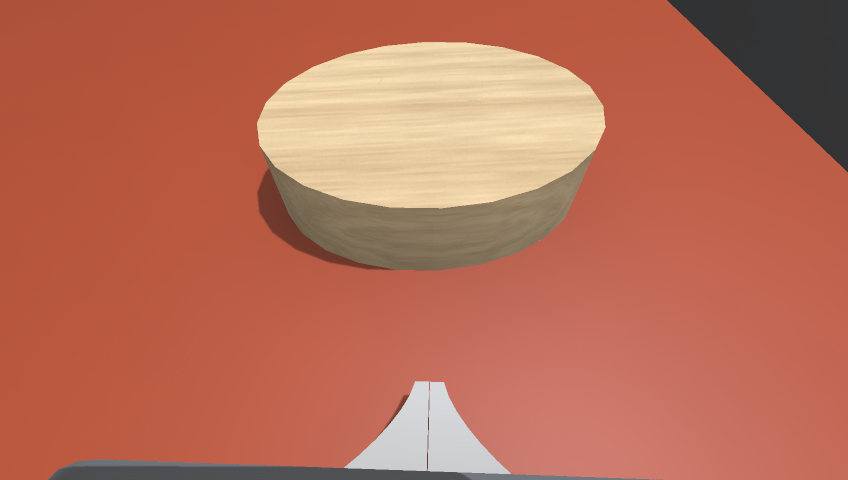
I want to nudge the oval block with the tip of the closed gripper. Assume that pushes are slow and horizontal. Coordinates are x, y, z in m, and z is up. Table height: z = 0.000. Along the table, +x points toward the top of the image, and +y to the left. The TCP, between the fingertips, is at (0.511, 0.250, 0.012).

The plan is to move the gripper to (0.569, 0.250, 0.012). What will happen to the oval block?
It slides along with almost no turn.

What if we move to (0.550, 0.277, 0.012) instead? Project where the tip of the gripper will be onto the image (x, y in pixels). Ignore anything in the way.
(344, 265)

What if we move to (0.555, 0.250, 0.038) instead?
(429, 202)

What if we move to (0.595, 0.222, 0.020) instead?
(507, 143)

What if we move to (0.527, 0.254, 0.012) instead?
(413, 332)
